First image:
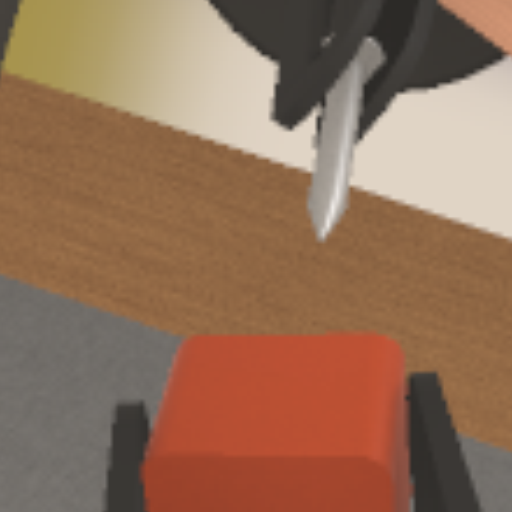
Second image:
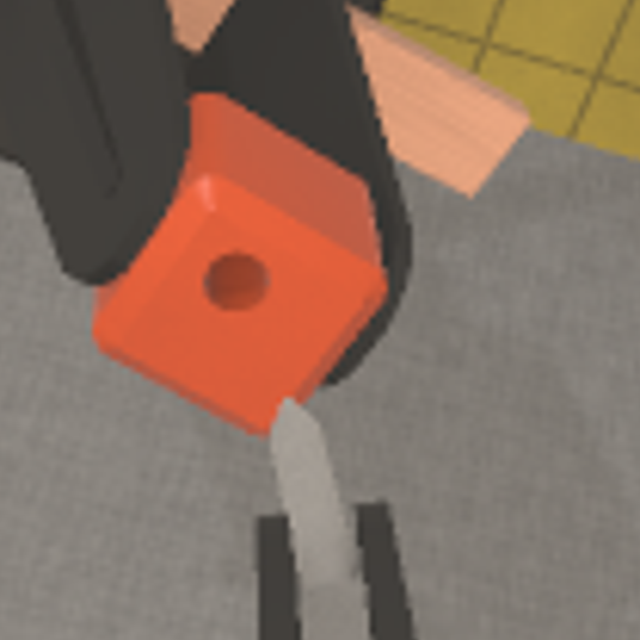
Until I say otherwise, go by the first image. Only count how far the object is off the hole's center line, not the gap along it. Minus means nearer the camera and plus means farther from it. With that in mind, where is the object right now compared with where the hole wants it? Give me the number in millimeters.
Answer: -2.5 mm
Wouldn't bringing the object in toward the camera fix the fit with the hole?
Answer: No
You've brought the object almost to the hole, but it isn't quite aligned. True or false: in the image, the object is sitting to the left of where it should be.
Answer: True
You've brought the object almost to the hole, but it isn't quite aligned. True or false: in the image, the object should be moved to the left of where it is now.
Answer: False
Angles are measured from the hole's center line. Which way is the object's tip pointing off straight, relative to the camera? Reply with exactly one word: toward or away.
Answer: away
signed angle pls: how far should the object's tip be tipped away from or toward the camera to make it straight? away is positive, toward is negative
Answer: -5°
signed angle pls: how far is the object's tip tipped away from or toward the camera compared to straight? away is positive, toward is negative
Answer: +5°
